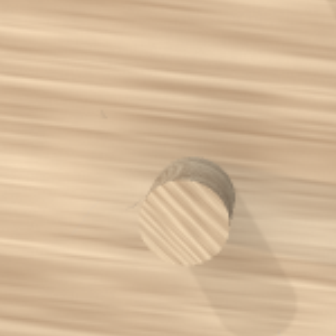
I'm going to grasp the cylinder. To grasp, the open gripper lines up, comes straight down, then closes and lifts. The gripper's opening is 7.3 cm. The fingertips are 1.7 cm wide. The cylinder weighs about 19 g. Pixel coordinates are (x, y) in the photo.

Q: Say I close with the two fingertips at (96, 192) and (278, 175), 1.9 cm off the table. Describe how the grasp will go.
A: It's held firmly, and lifts cleanly.
